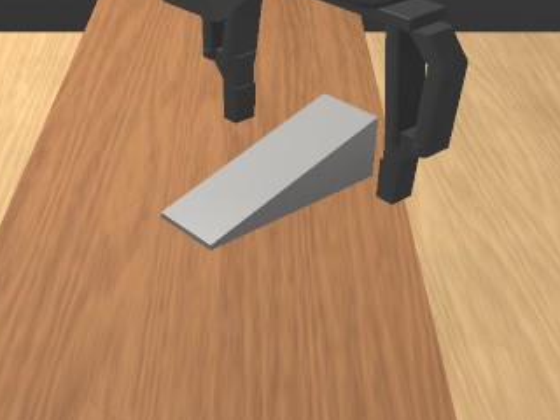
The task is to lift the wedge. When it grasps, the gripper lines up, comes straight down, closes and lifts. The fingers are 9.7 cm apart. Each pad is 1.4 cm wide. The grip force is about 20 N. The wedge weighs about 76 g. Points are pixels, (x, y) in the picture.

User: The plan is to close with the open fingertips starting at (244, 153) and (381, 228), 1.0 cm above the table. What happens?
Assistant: It's held firmly, and lifts cleanly.
